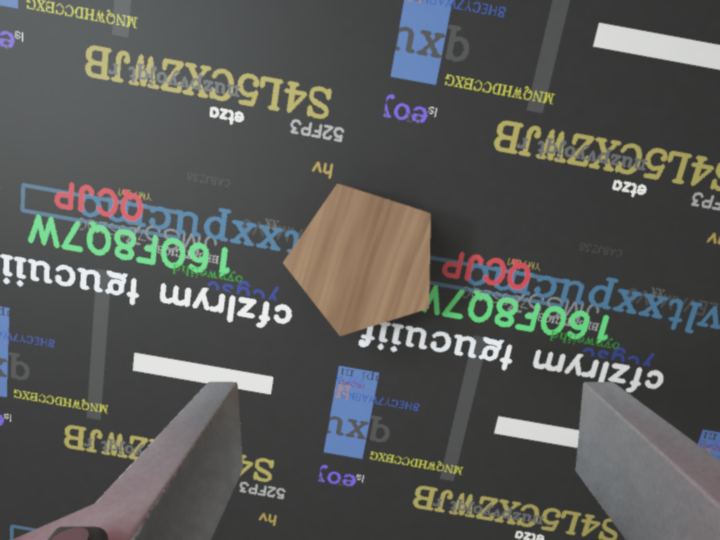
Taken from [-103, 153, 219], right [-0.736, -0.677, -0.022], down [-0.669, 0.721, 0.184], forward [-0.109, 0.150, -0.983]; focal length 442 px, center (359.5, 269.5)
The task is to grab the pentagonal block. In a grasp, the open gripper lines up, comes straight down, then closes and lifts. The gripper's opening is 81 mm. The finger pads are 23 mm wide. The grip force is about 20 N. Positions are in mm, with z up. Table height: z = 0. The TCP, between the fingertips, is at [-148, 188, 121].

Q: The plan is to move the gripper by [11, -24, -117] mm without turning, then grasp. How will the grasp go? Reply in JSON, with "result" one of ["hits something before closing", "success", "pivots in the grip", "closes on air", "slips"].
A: {"result": "hits something before closing"}

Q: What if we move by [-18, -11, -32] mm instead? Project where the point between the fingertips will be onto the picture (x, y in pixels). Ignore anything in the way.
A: [464, 384]
